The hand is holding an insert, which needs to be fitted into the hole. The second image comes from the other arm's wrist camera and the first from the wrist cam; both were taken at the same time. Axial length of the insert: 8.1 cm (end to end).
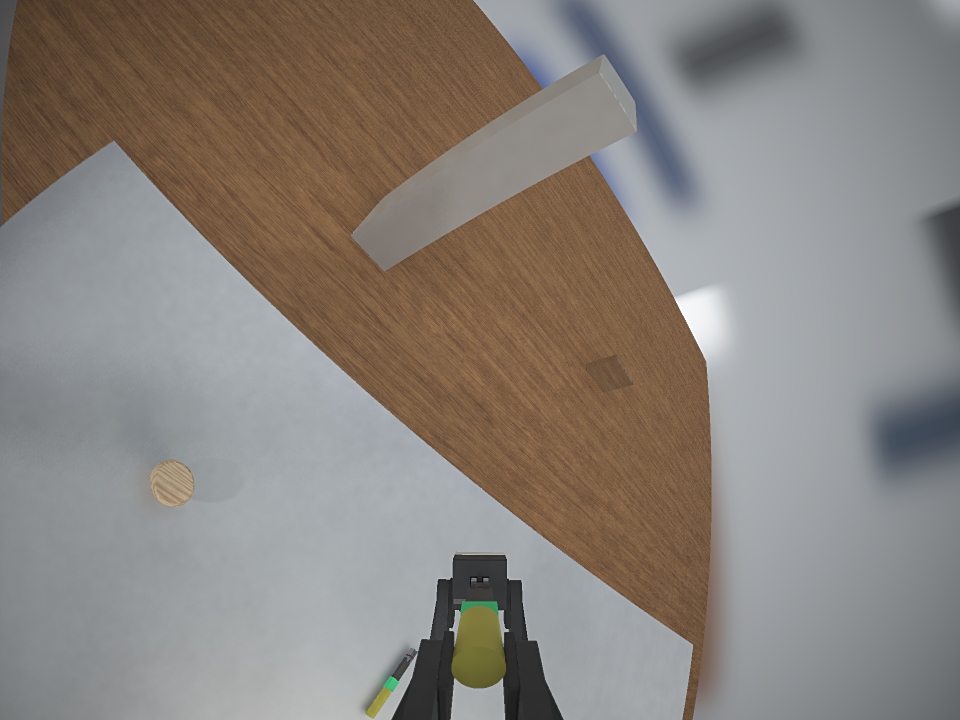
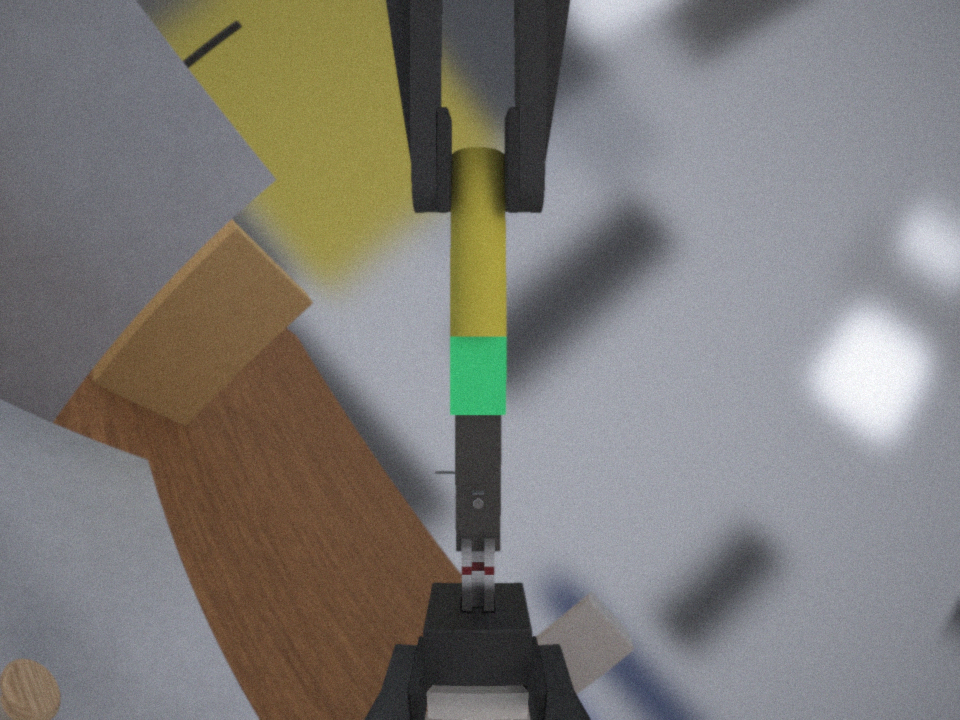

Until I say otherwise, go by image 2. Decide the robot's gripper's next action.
It's lined up and straight, so push it straight in.
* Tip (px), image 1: [479, 585]
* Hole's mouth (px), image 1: [479, 585]
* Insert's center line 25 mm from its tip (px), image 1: [479, 601]
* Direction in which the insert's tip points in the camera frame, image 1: [0.01, 0.30, 0.95]
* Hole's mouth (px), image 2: [477, 604]
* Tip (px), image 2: [478, 603]
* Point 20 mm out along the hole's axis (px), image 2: [477, 506]
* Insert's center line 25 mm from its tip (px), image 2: [478, 477]
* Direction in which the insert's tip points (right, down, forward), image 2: [0.00, 1.00, 0.00]
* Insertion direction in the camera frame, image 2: [0.00, 1.00, 0.00]
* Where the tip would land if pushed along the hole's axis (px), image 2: [478, 604]
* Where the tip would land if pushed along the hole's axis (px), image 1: [479, 585]
